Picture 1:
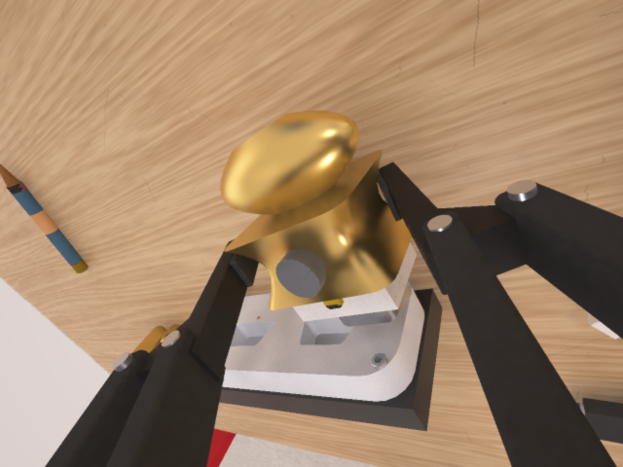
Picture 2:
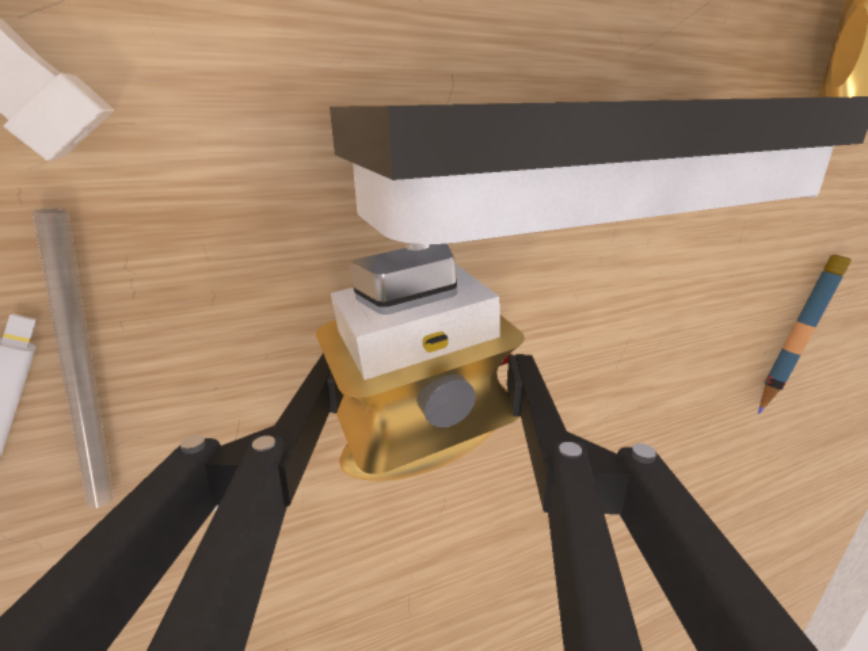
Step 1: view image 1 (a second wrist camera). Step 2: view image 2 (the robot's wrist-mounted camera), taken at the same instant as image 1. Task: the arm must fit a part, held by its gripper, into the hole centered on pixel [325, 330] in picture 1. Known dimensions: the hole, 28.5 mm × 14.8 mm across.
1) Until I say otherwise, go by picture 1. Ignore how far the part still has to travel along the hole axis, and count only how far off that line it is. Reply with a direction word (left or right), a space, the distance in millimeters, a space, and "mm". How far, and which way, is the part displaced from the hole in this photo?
right 20 mm

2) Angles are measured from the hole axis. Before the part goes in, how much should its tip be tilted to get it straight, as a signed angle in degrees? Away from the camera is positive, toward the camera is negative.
+6°

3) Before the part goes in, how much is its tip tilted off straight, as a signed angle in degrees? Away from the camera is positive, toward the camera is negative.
-6°

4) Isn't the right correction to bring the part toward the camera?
No

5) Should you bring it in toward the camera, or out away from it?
Out away from it
